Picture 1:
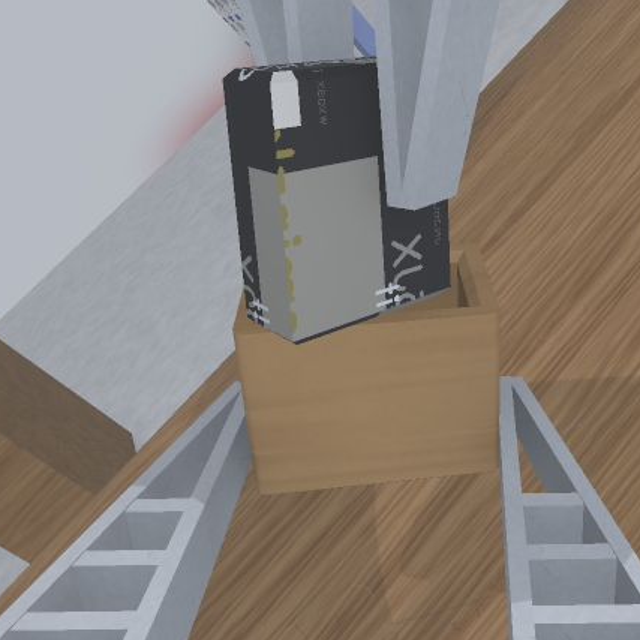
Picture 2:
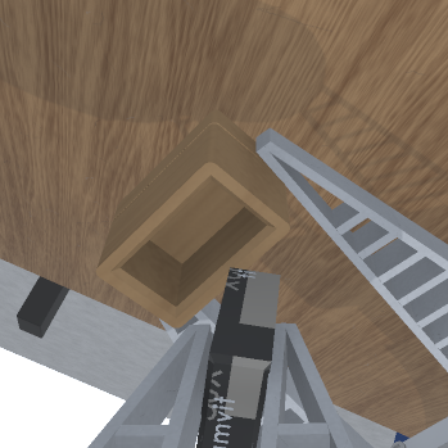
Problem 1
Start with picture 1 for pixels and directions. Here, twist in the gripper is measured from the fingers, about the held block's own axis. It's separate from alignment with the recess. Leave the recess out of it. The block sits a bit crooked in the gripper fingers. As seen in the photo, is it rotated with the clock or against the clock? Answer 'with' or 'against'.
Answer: with
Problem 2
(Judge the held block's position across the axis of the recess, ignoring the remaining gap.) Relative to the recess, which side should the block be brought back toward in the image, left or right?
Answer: Right
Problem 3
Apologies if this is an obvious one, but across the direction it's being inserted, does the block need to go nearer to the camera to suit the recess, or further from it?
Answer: further
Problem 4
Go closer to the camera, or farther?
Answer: Farther.
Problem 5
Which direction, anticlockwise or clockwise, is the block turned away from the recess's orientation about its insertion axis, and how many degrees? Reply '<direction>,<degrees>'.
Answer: anticlockwise,36
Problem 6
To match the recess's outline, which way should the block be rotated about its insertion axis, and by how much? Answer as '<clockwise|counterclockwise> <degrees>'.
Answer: clockwise 36
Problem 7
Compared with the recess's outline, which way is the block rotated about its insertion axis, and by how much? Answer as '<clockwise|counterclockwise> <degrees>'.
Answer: counterclockwise 36
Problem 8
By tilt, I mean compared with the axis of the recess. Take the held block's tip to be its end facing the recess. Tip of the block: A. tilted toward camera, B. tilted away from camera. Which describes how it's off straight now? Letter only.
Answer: A
